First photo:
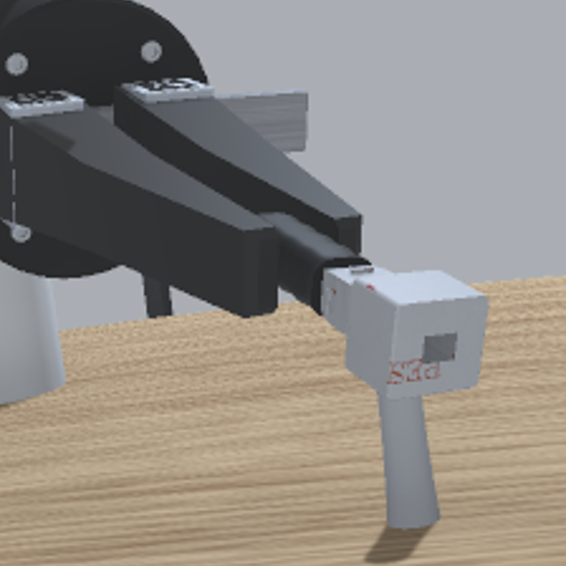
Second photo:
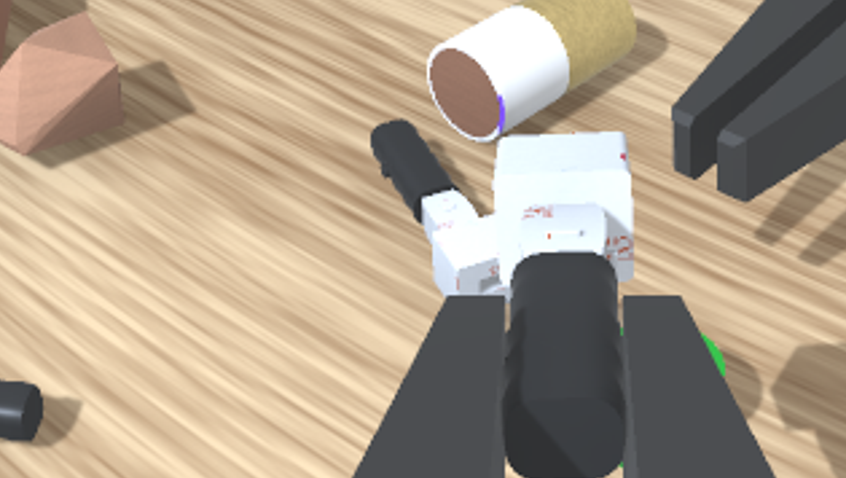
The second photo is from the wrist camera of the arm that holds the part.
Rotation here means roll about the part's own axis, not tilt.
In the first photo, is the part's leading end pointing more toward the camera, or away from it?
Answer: toward
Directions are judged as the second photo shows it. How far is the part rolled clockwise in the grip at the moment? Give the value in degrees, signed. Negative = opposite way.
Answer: -2.8
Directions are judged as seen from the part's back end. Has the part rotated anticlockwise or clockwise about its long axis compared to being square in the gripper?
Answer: anticlockwise
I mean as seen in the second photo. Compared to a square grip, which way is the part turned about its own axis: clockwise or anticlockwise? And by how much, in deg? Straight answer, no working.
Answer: anticlockwise, 2.8°
